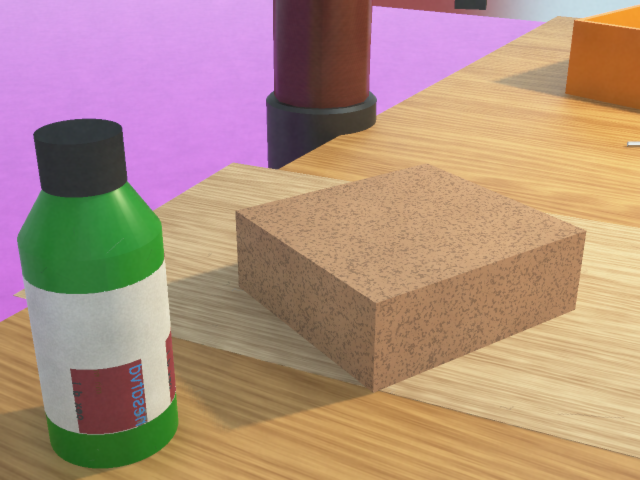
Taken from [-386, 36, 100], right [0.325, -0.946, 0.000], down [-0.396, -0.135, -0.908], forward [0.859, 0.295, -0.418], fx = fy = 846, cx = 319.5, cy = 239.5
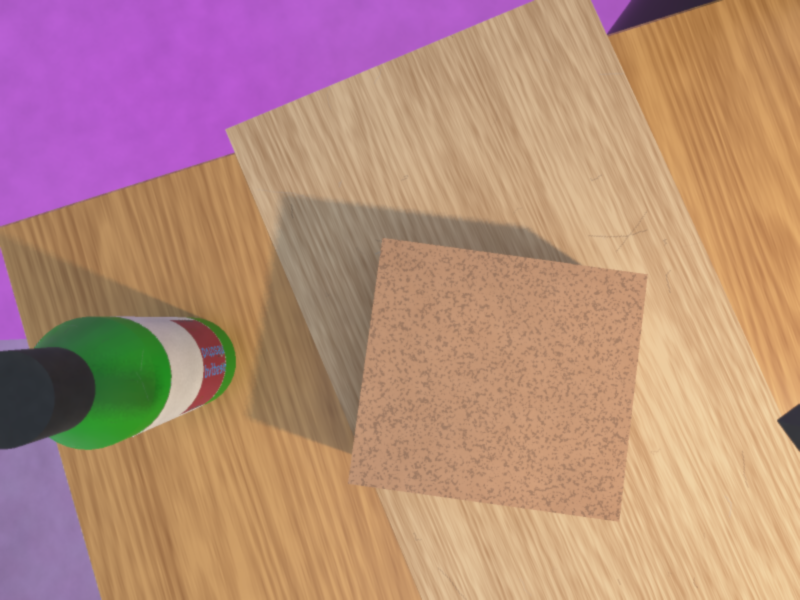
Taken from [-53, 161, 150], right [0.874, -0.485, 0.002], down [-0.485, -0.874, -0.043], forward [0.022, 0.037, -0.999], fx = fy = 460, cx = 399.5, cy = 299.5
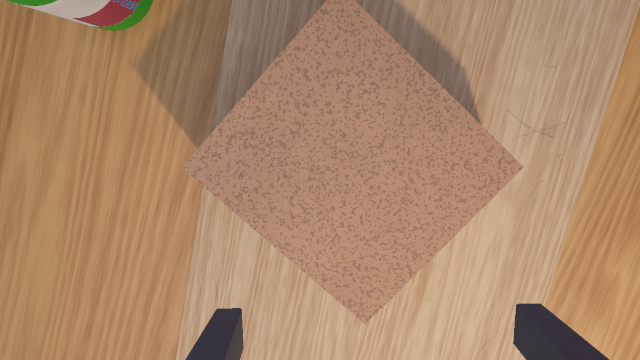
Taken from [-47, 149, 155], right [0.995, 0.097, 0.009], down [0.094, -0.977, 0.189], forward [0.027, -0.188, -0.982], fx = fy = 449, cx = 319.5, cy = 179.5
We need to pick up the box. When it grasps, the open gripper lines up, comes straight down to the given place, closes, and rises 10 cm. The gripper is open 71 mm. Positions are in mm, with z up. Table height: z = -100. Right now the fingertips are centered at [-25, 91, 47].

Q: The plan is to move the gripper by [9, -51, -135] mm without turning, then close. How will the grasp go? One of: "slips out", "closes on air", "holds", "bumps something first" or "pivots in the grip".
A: slips out

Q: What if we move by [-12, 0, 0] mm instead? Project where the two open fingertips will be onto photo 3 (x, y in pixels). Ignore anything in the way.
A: [198, 324] and [470, 320]

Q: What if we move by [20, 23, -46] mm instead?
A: [325, 205] and [526, 202]
